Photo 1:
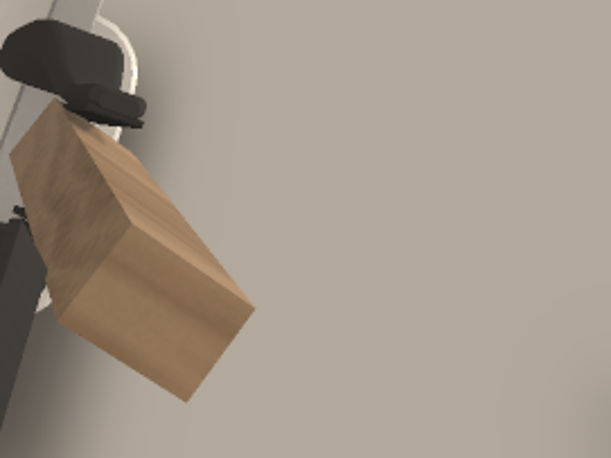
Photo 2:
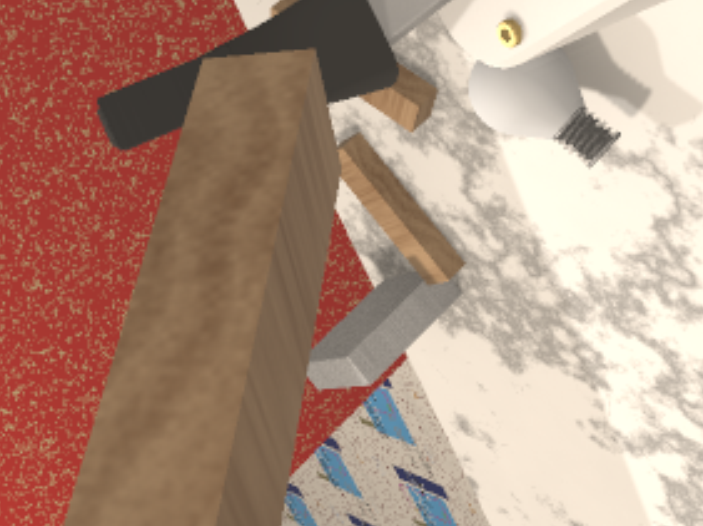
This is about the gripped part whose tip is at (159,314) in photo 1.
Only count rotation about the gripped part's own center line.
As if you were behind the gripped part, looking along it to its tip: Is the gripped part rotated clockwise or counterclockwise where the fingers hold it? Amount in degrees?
17° counterclockwise
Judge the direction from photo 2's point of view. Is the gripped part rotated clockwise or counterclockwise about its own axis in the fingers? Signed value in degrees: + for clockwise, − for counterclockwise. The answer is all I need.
-17
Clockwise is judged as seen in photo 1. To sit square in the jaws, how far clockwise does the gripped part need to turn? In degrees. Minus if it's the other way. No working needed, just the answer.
-17
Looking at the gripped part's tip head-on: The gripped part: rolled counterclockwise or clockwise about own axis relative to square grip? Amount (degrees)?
17° clockwise
